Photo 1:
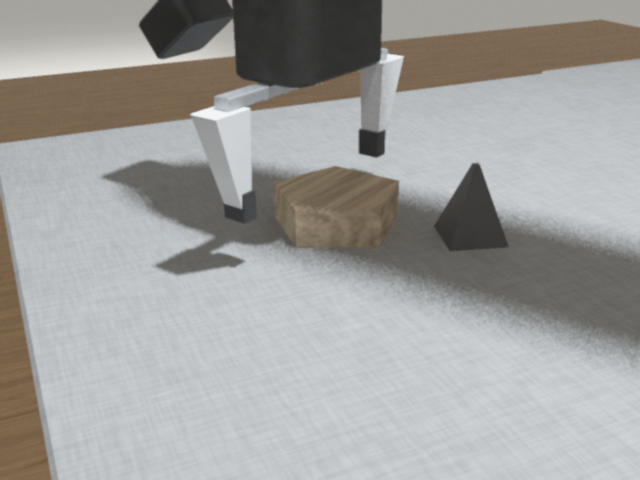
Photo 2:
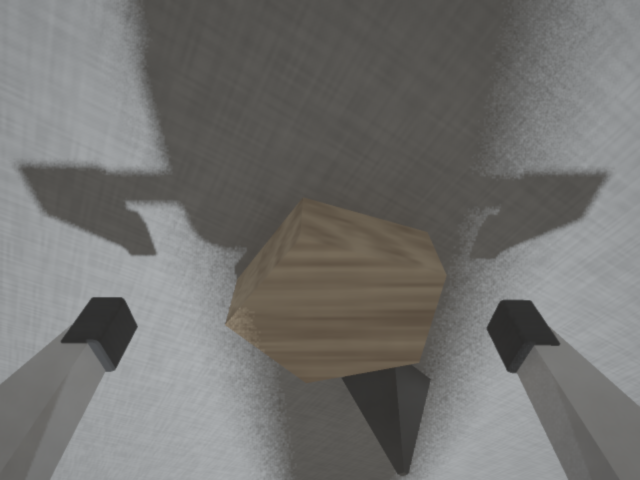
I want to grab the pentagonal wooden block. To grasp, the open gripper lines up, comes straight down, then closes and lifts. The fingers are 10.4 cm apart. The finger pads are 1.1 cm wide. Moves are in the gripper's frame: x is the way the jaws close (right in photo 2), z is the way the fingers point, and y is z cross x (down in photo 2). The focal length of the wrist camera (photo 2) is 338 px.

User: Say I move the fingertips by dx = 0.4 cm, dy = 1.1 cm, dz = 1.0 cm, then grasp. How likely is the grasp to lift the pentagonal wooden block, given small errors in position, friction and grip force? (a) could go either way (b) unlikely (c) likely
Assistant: c

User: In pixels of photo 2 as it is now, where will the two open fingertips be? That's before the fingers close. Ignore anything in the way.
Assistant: (168, 312) and (480, 314)

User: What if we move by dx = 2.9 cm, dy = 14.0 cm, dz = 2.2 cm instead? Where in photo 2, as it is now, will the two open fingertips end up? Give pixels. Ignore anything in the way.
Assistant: (273, 440) and (447, 440)

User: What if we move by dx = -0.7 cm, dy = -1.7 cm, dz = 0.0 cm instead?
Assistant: (82, 268) and (484, 271)

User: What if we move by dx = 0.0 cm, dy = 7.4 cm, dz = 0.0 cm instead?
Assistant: (188, 429) and (435, 429)

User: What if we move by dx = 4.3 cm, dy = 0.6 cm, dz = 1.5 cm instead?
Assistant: (285, 290) and (590, 292)

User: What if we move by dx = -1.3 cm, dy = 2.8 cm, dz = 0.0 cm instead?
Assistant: (119, 368) and (426, 369)
